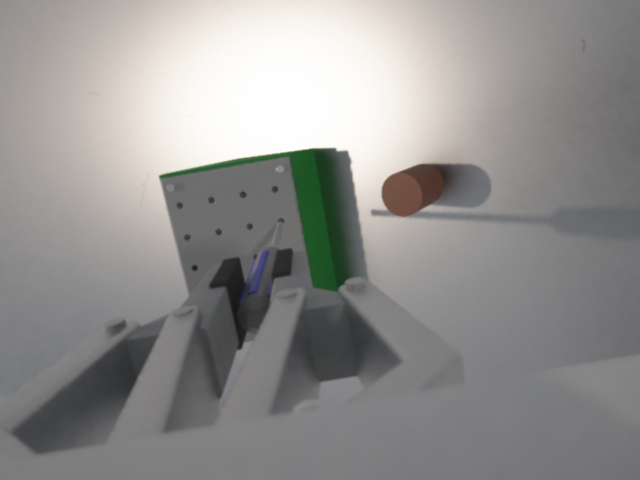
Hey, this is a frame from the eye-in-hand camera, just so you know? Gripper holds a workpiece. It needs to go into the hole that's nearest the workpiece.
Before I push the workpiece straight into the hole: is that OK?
Yes. It's lined up and straight, so push it straight in.
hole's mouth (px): [281, 221]
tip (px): [280, 224]
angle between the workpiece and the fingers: 0°
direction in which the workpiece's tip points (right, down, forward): [-0.03, -0.23, 0.97]
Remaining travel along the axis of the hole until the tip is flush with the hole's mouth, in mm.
Can't tell exactly from nearly end-on: roughly 0 to 15 mm. A look from the side would help.
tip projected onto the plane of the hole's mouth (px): [281, 221]
